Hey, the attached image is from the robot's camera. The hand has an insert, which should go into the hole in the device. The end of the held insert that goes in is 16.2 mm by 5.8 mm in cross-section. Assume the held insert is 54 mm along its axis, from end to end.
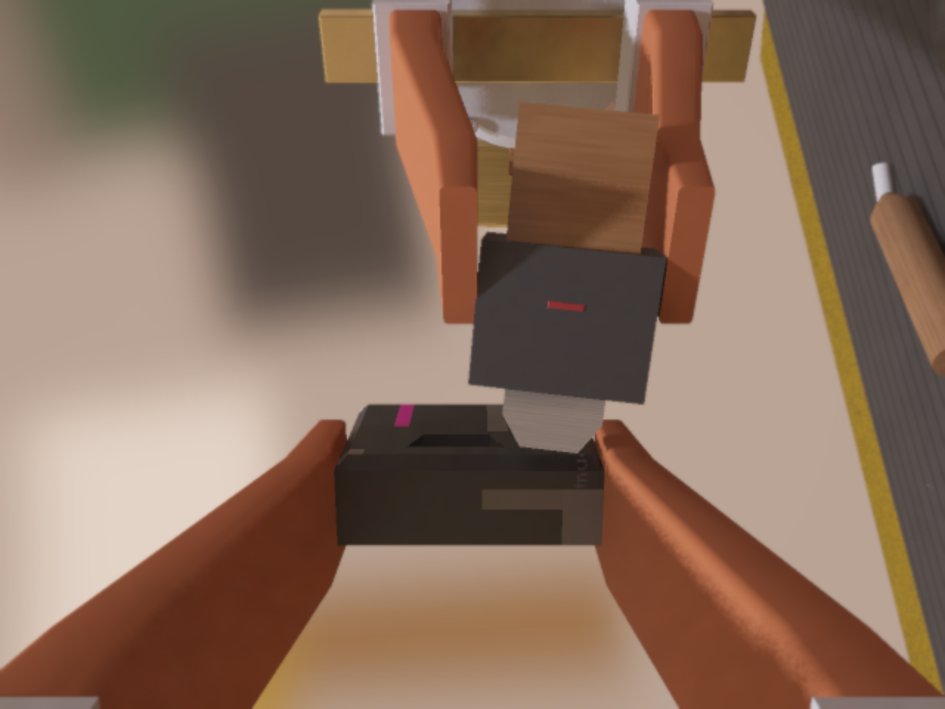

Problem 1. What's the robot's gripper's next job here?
Swing the insert's back end 5° left, pivoting on its leading end. Roll it 5° counterclockwise, as seen from its back end. Move the insert 15.9 mm left and 8.5 mm to the far side. Then push it straight in.
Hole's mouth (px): (456, 440)
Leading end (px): (548, 446)
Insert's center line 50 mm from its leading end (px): (585, 136)
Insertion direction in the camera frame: [0.00, 0.97, 0.26]
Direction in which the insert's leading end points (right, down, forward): [-0.09, 0.96, 0.26]
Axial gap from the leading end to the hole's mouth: 2.3 mm
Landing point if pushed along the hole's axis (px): (548, 459)
